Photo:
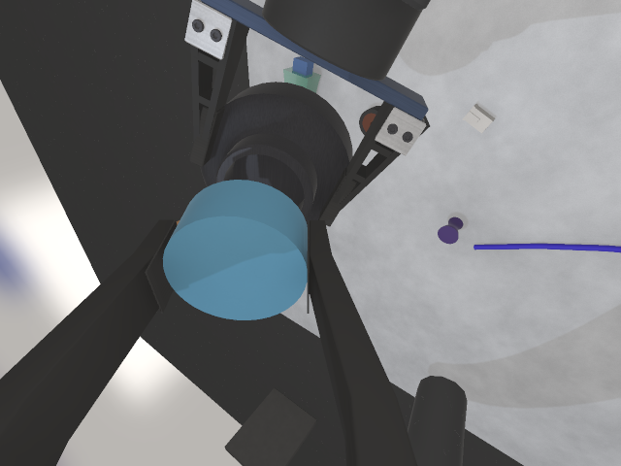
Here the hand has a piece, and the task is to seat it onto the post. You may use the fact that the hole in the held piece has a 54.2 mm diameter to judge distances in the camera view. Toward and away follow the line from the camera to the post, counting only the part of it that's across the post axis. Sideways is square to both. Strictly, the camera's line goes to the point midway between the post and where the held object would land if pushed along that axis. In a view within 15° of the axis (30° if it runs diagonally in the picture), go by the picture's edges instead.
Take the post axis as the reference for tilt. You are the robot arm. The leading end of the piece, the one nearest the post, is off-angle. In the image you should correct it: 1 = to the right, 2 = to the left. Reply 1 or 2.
1

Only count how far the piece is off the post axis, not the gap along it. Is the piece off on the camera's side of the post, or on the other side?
the other side
